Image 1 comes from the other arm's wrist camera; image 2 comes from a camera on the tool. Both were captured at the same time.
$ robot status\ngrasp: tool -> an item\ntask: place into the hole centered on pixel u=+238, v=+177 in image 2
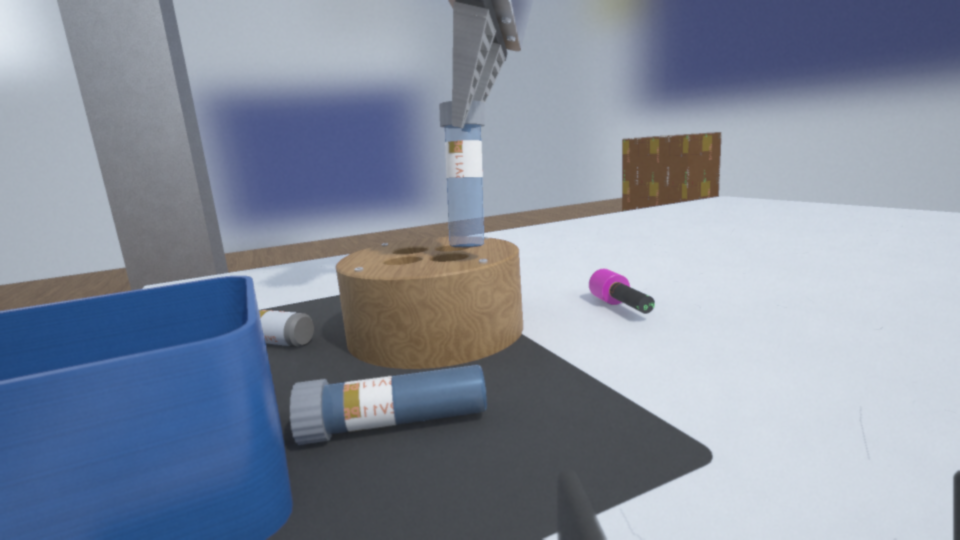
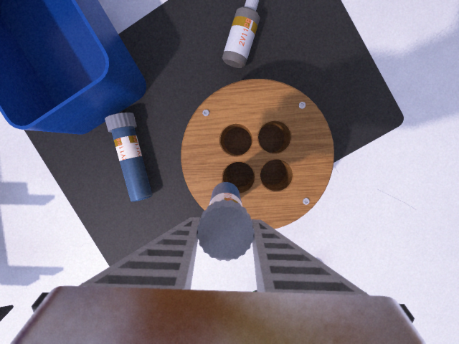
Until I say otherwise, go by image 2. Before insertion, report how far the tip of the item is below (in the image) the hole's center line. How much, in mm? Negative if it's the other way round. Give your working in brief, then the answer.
Tip at (225, 195), hole at (238, 177)
Gap along the axis ≈ 8.4 mm
Pushed straight in, it lands at (226, 193)
Its miss has a component of 15.9 px down in the image
Scale that way ≈ 1.26 px/mm
Offset = 15.9 / 1.26 = 12.6 mm
=> 12.6
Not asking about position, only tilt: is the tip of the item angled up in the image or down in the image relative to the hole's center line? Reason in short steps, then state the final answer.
Tip at (225, 195)
50 mm back along its center line: (225, 214)
If it were straight, that would be at (218, 210)
The difference has a component of 3.2 px down in the image
At about 1.72 px/mm, that's 3.2 / 1.72 = 1.9 mm
Its rear end leans asin(1.9 / 50) = 2° that way, so its tip points up in the image
=> Up
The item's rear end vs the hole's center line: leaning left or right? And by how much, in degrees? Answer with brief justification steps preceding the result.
Tip at (225, 195)
50 mm back along its center line: (225, 214)
If it were straight, that would be at (218, 210)
The difference has a component of 6.6 px right
At about 1.75 px/mm, that's 6.6 / 1.75 = 3.8 mm
Its rear end leans asin(3.8 / 50) = 4° that way, so its tip points left
=> 4 degrees right
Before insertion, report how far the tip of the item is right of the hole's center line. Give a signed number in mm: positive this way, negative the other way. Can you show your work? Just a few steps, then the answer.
Tip at (225, 195), hole at (238, 177)
Gap along the axis ≈ 8.4 mm
Pushed straight in, it lands at (226, 193)
Its miss has a component of 12.0 px left
Scale that way ≈ 1.27 px/mm
Offset = 12.0 / 1.27 = 9.4 mm
=> -9.4
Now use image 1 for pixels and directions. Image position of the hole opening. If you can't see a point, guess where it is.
(449, 256)
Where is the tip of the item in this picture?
(466, 245)
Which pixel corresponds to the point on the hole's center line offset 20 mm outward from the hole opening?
(446, 225)
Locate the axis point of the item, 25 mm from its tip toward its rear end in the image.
(465, 203)
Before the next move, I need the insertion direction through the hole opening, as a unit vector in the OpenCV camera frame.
[0.07, 0.97, 0.24]
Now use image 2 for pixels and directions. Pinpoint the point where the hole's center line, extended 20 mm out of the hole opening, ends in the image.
(237, 180)
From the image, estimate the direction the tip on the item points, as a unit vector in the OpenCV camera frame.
[-0.01, -0.14, 0.99]
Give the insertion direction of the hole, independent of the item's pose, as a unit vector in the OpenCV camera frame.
[0.07, -0.10, 0.99]
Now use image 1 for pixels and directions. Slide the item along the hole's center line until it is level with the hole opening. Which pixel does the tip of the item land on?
(468, 259)
